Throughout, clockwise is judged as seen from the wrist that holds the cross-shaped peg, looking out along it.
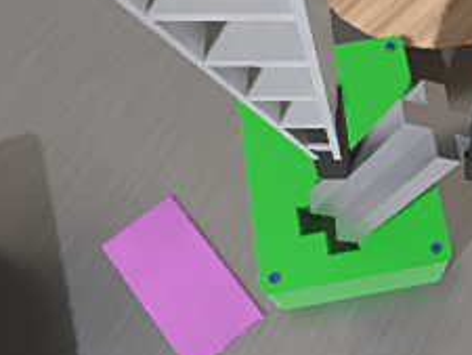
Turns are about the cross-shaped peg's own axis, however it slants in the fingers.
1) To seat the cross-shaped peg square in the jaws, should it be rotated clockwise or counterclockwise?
clockwise
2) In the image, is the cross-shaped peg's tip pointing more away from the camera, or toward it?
away
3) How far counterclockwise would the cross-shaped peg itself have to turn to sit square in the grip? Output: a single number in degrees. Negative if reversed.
-9
